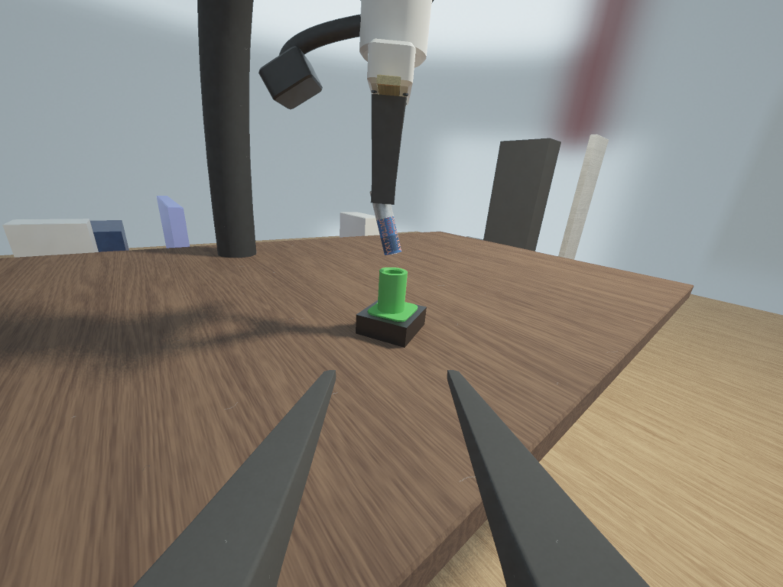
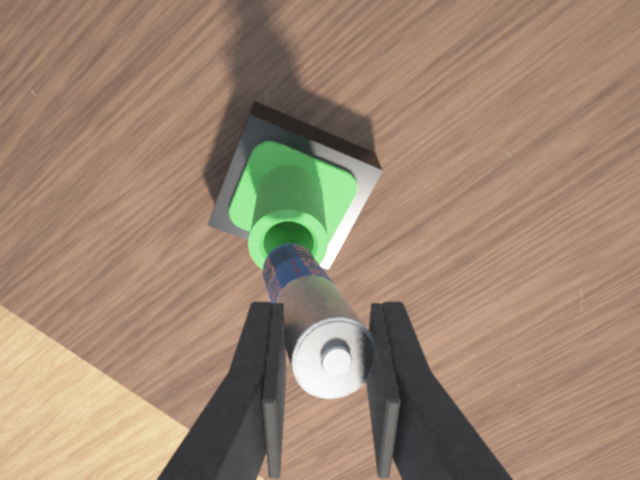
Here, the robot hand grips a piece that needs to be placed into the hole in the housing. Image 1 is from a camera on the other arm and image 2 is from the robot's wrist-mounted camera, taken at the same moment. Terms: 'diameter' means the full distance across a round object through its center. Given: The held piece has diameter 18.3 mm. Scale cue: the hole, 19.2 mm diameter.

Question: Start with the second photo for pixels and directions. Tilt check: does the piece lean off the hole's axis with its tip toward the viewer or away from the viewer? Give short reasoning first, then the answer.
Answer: Tip at (289, 269)
50 mm back along its center line: (320, 329)
If it were straight, that would be at (286, 384)
The difference has a component of 45.9 px toward the viewer
At about 3.05 px/mm, that's 45.9 / 3.05 = 15.0 mm
Its tail end leans asin(15.0 / 50) = 17° that way, so its tip points away from the viewer
Answer: Away
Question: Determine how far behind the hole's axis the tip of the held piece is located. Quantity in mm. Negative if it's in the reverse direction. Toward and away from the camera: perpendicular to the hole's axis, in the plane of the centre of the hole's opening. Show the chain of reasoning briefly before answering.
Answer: The second photo: tip at (289, 269), hole at (288, 245)
The first photo: tip at (393, 253), hole at (393, 271)
Let g be the gap along the axis, d the offset away from the second photo's camera, and s the offset to the right in the second photo
s ≈ 0.5 mm
In the second photo it looks 8.2 mm out along the axis: 0.52 g + 0.85 d = 8.2
In the first photo it looks 17.9 mm out along the axis: 0.96 g - 0.01 d + 0.27 s = 17.9
Solving: g = 18.5 mm, d = -1.7 mm
Answer: -1.7
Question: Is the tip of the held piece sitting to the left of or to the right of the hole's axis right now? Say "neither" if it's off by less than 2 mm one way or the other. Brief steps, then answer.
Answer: Tip at (289, 269), hole at (288, 245)
Gap along the axis ≈ 18.4 mm
Pushed straight in, it lands at (290, 241)
Its miss has a component of 1.4 px to the right
Scale that way ≈ 2.7 px/mm
Offset = 1.4 / 2.7 = 0.5 mm
Answer: neither
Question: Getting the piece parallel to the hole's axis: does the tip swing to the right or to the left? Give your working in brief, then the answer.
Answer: Tip at (289, 269)
50 mm back along its center line: (320, 329)
If it were straight, that would be at (286, 384)
The difference has a component of 31.6 px to the right
At about 4.15 px/mm, that's 31.6 / 4.15 = 7.6 mm
Its tail end leans asin(7.6 / 50) = 9° that way, so its tip points to the left
Answer: Right
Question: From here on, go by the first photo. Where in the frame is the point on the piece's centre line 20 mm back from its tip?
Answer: (388, 234)
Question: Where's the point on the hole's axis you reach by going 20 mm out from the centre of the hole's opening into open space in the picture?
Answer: (394, 252)
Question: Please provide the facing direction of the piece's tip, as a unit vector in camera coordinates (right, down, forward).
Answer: [0.23, 0.96, 0.17]
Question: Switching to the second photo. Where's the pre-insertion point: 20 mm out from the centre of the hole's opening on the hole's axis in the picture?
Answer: (287, 276)
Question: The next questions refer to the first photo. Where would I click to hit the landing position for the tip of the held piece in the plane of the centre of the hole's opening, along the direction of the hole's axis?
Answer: (391, 270)
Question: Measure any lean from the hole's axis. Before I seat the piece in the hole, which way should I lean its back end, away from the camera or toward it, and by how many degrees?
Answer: Toward the camera, by 10 degrees.
